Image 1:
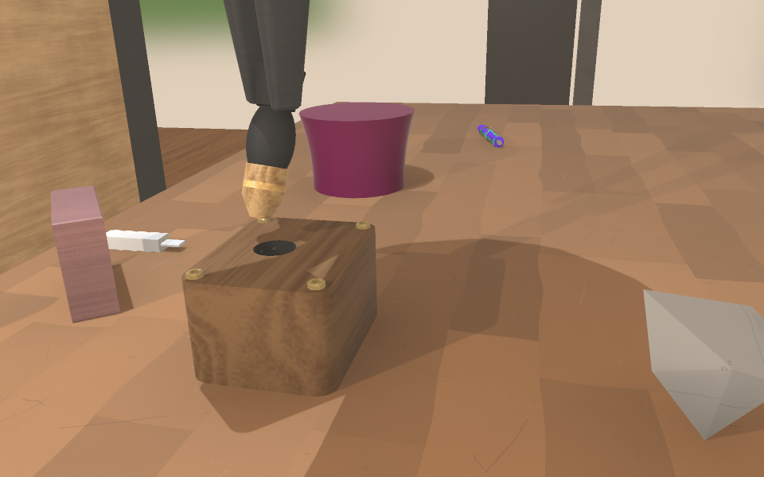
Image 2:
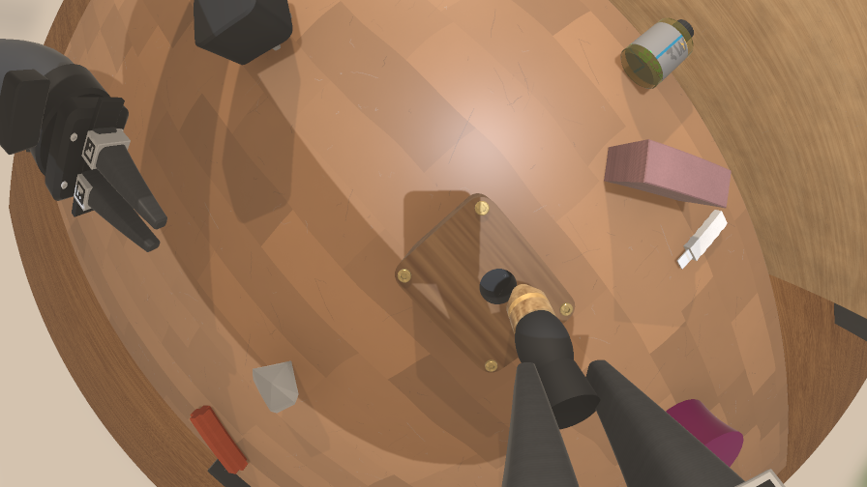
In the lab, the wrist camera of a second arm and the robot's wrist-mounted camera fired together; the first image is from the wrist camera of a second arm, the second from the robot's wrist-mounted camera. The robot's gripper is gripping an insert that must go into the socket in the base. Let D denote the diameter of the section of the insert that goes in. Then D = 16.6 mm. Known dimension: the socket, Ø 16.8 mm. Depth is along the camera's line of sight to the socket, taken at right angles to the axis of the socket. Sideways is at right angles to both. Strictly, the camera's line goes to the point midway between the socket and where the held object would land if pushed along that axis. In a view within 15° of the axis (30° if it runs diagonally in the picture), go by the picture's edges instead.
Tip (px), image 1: (259, 217)
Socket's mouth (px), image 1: (274, 247)
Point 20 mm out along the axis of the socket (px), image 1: (270, 198)
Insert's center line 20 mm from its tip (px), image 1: (267, 167)
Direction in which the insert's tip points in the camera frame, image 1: [-0.16, 0.99, 0.06]
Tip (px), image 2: (521, 291)
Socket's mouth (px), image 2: (498, 286)
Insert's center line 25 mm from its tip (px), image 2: (539, 334)
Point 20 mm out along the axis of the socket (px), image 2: (503, 303)
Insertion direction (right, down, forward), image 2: [0.10, -0.20, 0.98]
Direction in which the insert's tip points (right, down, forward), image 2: [-0.04, -0.49, 0.87]
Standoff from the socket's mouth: 10.5 mm
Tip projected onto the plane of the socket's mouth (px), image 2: (517, 283)
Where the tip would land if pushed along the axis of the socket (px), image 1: (262, 242)

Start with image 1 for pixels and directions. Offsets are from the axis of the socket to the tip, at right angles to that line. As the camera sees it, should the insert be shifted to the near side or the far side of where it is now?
the near side

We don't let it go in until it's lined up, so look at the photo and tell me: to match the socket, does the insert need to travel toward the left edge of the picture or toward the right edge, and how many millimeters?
Toward the right edge, 4.7 mm

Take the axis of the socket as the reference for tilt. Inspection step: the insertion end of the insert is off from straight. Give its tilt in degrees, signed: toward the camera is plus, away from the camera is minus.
14.7°

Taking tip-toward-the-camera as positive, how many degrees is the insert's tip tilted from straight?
14.7 degrees

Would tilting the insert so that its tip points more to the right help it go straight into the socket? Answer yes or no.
yes

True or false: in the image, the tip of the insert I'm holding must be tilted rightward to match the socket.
True
